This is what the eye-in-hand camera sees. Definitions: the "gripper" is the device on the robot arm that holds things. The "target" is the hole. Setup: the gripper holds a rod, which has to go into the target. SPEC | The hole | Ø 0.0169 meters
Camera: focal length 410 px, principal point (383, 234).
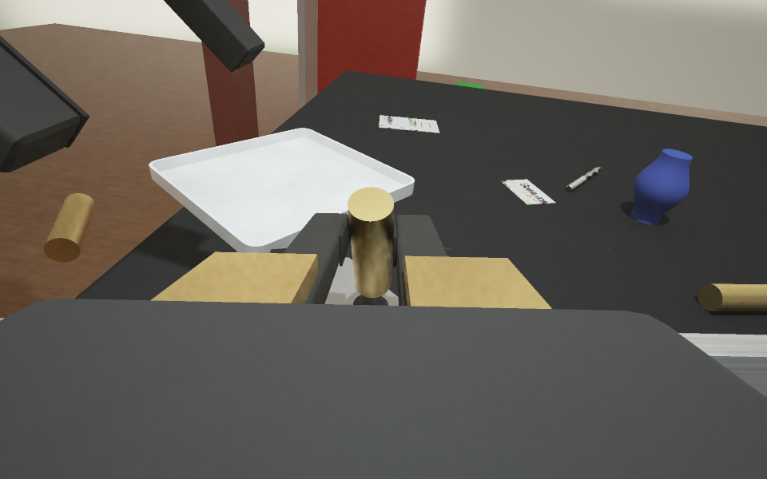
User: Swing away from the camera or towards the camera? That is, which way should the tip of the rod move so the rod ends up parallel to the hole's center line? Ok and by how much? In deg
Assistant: towards, 19°
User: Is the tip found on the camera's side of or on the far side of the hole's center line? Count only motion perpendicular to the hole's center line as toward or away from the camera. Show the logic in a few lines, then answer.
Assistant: Tip at (372, 282), hole at (370, 305)
Gap along the axis ≈ 12.5 mm
Pushed straight in, it lands at (370, 302)
Its miss has a component of 2.9 px away from the camera
Scale that way ≈ 1.46 px/mm
Offset = 2.9 / 1.46 = 2.0 mm
So: far side
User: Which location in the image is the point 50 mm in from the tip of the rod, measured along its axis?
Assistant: (370, 210)
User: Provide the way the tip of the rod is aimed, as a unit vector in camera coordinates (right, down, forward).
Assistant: [-0.01, 0.61, 0.79]
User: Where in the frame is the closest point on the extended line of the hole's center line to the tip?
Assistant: (373, 284)
